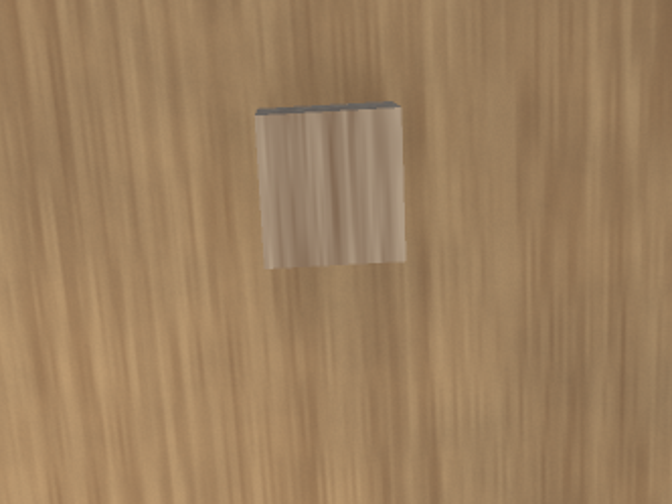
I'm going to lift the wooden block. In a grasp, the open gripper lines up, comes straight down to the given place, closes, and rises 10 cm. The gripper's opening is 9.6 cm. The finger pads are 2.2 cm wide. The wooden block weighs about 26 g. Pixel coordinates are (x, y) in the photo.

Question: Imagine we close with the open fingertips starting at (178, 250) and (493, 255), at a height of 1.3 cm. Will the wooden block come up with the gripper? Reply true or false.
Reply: true
